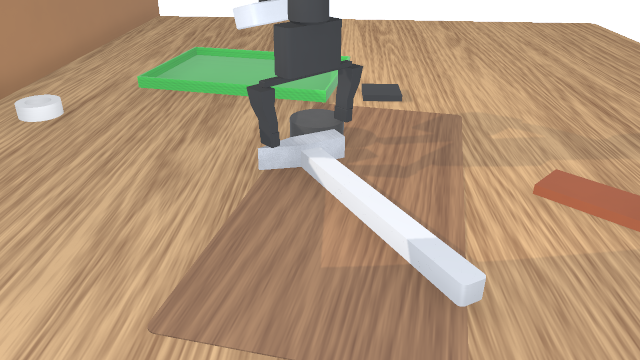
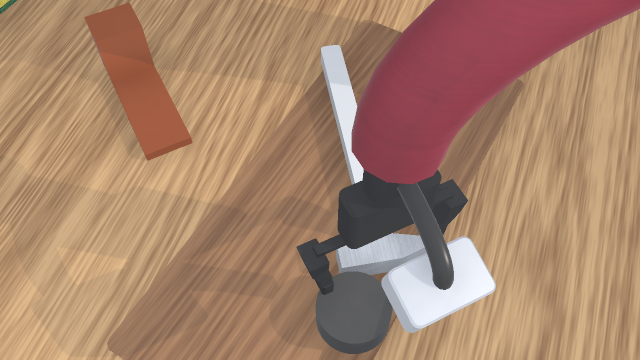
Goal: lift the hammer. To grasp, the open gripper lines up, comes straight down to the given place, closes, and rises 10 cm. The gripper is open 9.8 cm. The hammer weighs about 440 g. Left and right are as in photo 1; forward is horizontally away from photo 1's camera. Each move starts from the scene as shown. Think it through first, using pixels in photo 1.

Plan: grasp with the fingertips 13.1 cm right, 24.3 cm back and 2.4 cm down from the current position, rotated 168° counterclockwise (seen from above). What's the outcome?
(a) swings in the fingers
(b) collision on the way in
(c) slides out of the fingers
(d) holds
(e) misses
Open fingertips: (436, 317) and (534, 270)
Their height above the table: 0.6 cm
Way in: clear.
The fingers overlap it by 1.3 cm from their tips.
Width at the pads: 2.1 cm
Once gripped, the pads press on it head-on.
Weight: about 440 g
Center of mass: (316, 156), 24.2 cm horizontally from the middle of where it's gripped
That's more twist than the pads can resist.
Answer: a

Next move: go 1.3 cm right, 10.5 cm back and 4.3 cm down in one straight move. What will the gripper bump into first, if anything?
Path of the gripper's tip: (308, 131) to (320, 213)
Height above the table: 2.9 cm to -1.4 cm
After 0.7 cm, a finger hits the cylinder at (335, 122).
Answer: The cylinder
